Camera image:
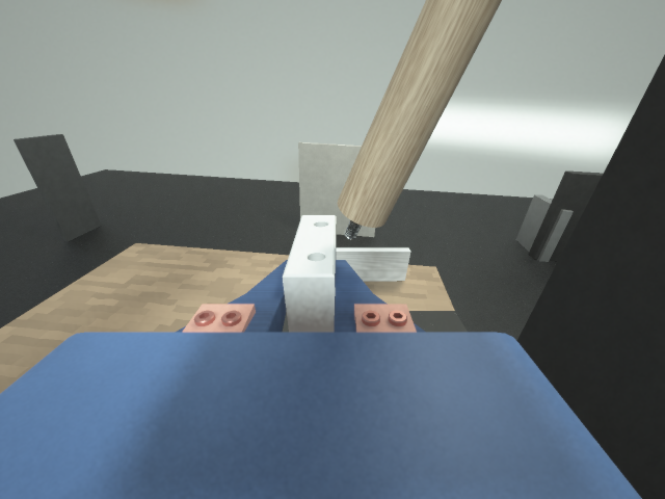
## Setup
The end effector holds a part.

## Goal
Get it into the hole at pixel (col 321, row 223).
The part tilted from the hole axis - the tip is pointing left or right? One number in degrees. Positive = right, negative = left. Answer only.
-19
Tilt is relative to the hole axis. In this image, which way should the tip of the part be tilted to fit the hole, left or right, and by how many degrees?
Right, 19 degrees
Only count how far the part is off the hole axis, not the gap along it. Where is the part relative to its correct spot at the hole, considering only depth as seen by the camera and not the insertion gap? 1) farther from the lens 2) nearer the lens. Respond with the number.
2
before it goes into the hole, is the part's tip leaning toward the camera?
no
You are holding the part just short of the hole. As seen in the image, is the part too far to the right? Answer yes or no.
Yes
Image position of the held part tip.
(349, 235)
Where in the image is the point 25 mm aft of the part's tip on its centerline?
(371, 190)
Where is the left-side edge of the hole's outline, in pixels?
(313, 223)
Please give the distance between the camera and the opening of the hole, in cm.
14.5 cm
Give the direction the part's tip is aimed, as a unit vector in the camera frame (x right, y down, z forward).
[-0.33, 0.70, 0.64]
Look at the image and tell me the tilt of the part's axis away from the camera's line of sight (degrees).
55°
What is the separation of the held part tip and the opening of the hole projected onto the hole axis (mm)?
1.2 mm
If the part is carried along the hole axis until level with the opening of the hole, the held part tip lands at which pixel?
(349, 237)
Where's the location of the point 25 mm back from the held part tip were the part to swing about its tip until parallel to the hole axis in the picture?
(351, 182)
